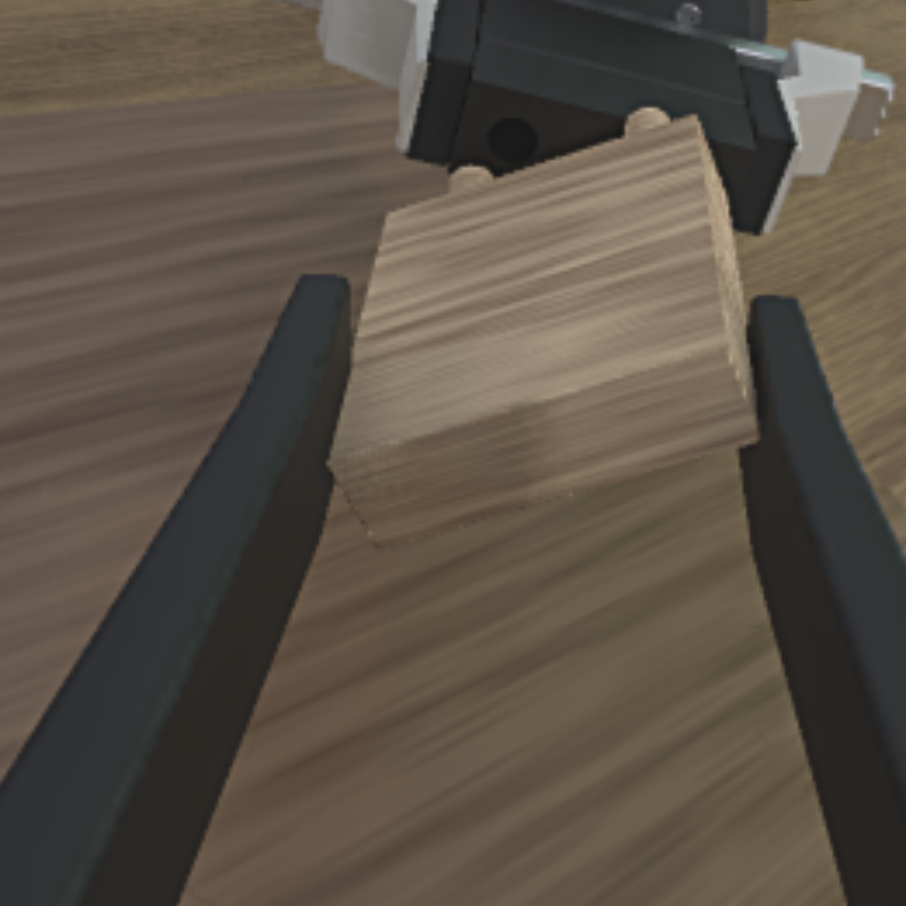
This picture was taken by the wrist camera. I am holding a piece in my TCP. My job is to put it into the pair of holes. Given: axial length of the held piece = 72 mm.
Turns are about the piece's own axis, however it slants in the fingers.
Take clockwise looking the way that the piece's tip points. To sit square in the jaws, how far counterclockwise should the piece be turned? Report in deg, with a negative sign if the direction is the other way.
-23.7

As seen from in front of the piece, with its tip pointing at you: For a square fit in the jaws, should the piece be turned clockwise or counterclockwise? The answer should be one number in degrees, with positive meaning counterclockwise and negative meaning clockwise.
23.7

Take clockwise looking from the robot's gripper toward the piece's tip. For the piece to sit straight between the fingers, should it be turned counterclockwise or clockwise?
clockwise

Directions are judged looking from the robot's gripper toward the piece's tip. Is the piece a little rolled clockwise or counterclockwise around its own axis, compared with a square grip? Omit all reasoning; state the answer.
counterclockwise
